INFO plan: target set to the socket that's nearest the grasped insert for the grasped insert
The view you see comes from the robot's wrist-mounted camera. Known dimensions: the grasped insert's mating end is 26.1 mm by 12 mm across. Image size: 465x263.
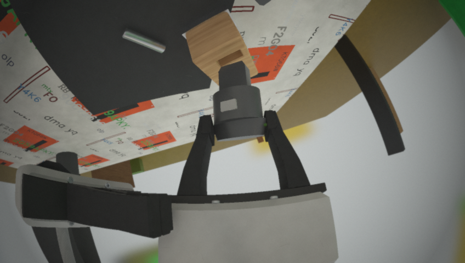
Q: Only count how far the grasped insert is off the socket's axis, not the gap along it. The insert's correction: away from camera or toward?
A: Away from the camera.
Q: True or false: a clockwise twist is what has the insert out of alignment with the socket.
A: False
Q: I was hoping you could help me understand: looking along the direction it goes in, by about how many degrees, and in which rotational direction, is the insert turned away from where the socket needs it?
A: 6° counterclockwise
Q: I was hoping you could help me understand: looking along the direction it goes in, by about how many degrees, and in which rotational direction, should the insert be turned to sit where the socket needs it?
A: 6° clockwise
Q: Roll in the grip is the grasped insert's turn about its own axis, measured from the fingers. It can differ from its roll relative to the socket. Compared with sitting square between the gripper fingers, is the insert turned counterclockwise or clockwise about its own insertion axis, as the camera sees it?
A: Counterclockwise
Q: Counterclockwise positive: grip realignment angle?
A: -23°
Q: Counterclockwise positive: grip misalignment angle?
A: +23°
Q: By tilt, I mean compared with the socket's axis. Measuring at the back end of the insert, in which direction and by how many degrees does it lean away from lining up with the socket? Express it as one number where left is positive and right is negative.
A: +15°
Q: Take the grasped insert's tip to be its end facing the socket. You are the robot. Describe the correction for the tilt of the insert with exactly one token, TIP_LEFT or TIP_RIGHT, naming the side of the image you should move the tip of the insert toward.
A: TIP_LEFT
